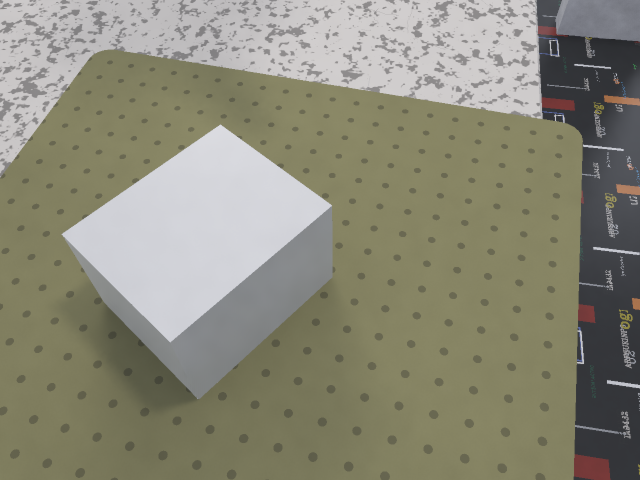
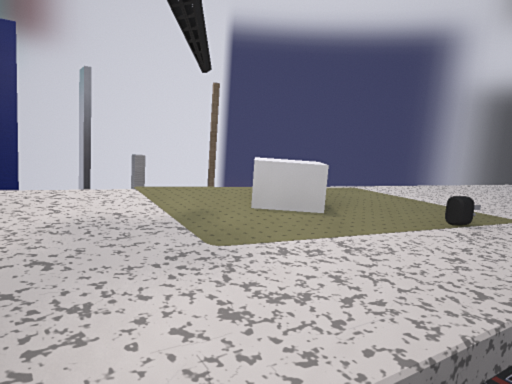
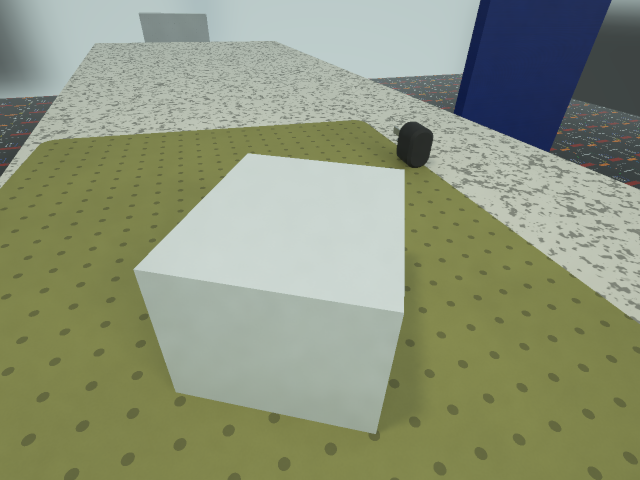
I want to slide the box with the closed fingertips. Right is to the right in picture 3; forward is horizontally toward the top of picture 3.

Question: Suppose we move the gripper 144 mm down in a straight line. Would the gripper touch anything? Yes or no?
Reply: No
